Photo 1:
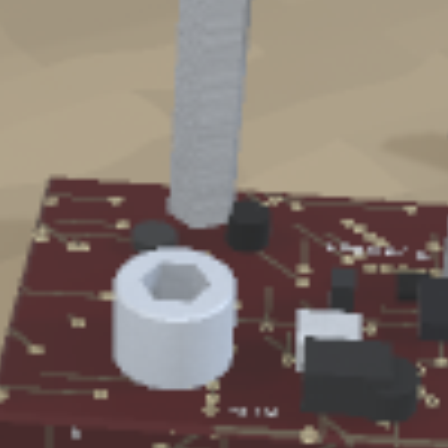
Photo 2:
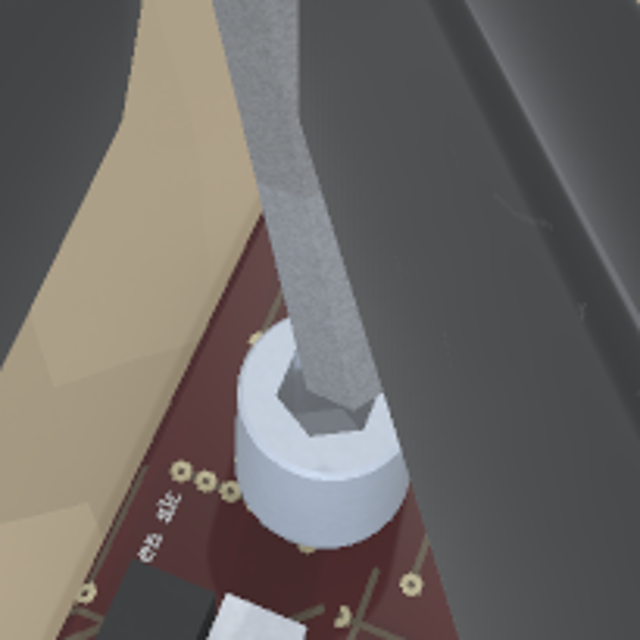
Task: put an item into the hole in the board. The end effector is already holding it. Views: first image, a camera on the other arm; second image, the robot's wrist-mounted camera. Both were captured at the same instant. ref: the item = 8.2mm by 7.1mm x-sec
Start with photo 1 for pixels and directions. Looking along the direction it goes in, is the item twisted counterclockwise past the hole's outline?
Yes.
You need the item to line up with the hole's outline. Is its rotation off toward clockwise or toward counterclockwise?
It's off toward counterclockwise.
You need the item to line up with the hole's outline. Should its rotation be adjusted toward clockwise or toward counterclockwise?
It should be adjusted toward clockwise.
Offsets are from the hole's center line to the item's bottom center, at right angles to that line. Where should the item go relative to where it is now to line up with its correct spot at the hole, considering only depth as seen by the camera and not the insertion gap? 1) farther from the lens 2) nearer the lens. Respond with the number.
2
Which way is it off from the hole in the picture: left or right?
Right
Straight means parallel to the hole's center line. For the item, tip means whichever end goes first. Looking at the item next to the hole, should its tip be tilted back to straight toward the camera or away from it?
Its tip should be tilted back toward the camera.
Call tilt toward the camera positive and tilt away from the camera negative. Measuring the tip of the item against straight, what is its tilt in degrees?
-11°
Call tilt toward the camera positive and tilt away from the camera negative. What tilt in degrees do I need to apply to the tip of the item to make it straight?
+11°
